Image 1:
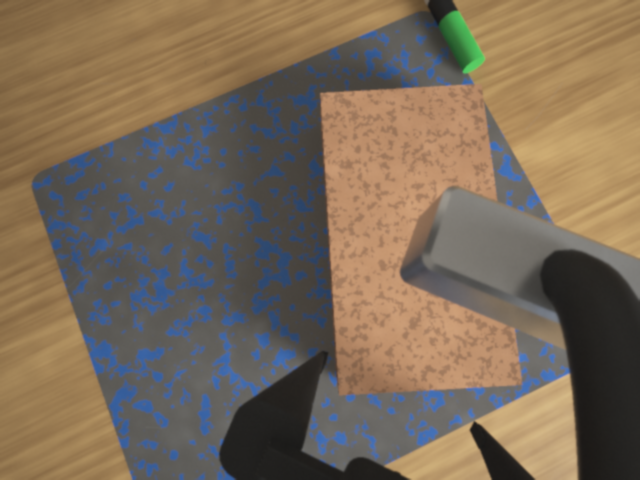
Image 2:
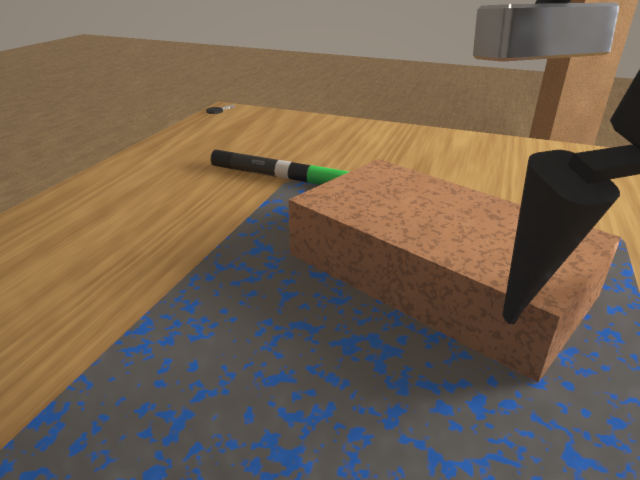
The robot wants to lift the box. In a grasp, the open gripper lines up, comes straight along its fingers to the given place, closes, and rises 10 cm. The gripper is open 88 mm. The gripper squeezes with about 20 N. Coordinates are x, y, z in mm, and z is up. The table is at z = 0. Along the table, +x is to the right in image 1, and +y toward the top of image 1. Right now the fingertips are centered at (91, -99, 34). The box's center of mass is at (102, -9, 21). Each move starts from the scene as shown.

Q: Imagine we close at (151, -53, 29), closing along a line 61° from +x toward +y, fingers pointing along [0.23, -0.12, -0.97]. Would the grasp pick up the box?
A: No

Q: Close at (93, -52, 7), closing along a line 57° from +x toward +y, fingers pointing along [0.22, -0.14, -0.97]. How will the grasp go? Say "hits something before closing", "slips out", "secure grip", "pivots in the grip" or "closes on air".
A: hits something before closing

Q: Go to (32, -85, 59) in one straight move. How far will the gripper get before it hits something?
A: All the way

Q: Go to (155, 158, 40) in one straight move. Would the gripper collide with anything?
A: Yes

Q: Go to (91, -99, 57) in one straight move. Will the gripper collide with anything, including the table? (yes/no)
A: no

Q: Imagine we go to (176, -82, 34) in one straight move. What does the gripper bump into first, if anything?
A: The box
